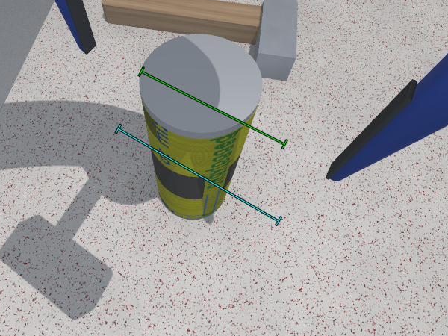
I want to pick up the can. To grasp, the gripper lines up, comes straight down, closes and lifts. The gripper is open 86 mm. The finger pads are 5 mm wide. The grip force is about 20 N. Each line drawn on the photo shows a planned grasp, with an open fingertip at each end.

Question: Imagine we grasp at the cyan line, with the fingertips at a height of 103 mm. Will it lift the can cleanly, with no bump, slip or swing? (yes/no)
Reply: no
